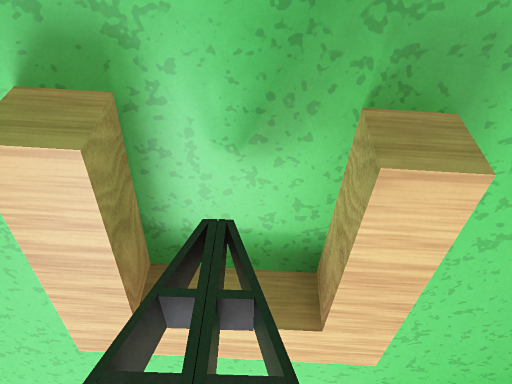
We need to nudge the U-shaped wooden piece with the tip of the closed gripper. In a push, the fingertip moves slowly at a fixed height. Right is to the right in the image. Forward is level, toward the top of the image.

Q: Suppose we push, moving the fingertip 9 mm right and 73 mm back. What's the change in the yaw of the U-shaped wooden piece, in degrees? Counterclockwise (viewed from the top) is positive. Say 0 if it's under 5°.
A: 0

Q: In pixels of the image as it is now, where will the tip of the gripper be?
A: (255, 357)
